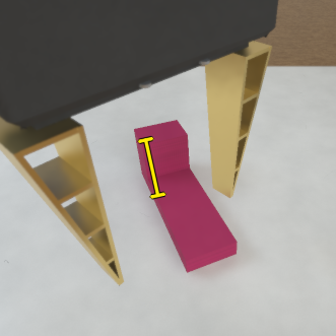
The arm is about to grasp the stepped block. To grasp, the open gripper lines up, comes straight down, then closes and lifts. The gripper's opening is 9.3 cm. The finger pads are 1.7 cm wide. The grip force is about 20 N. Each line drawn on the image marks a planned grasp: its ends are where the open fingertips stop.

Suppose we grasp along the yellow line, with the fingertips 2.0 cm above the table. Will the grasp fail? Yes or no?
No
